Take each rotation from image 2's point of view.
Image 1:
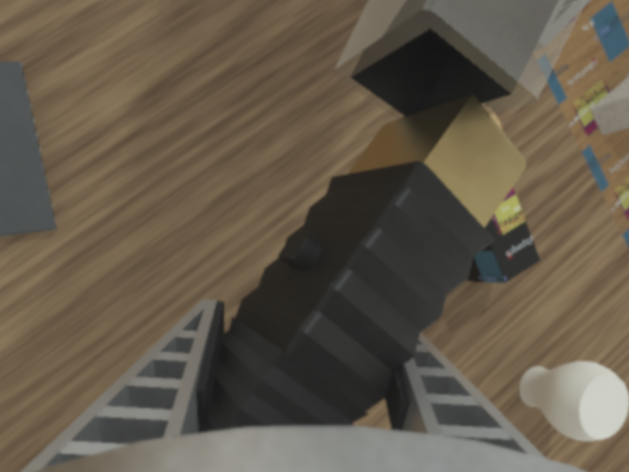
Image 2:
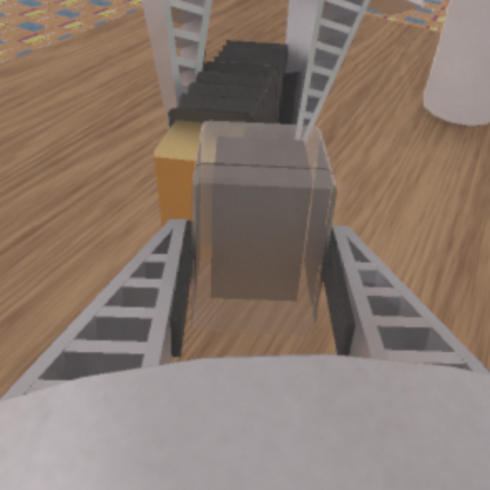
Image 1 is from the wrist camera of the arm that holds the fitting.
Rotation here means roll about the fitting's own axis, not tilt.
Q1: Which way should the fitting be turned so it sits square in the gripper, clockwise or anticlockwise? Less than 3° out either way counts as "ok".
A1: clockwise
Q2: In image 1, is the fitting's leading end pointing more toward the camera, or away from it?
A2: away
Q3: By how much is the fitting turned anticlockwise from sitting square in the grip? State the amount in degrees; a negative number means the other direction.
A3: +24
